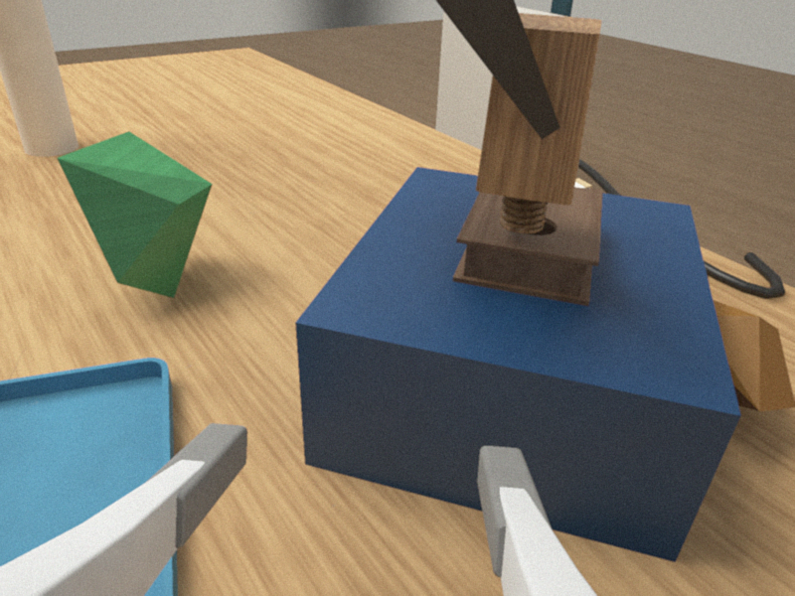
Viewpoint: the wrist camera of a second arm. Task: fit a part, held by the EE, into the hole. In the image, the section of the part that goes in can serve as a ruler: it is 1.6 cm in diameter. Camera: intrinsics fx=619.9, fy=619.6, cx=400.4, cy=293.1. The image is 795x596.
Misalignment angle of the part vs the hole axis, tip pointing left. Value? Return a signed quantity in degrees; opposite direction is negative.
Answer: 0
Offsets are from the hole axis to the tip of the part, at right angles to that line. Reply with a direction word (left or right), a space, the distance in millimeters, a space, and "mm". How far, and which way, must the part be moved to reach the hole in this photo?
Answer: right 4.2 mm
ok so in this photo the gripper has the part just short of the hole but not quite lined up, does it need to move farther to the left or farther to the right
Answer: farther to the right
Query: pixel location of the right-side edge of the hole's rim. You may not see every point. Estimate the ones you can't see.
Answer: [557, 227]
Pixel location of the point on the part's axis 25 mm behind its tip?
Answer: [531, 156]
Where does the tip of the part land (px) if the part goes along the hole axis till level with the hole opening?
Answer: [519, 235]
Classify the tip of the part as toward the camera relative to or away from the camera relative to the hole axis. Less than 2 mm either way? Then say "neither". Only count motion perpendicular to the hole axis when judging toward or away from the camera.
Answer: toward
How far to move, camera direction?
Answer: 10.9 mm away from the camera.
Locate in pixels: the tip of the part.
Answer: [521, 224]
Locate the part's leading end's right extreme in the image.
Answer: [542, 227]
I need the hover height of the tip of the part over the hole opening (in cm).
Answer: 0.45 cm
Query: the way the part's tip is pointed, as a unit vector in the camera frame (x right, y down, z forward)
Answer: [-0.04, 0.84, 0.54]
